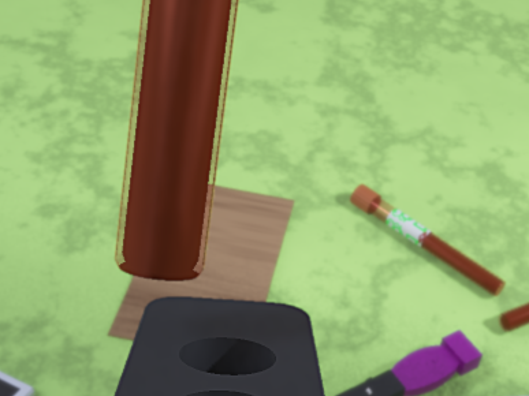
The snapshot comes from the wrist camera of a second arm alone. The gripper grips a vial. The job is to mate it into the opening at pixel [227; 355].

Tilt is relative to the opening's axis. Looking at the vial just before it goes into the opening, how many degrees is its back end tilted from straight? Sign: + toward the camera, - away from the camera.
-4°
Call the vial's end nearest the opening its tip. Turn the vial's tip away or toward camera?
away
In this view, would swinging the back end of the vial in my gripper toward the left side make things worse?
No
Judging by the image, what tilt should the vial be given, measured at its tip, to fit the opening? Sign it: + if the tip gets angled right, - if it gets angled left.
4°
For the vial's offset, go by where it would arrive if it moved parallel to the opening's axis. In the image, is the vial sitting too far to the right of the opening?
No
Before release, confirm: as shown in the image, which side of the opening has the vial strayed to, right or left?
Left
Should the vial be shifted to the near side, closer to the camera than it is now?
Yes
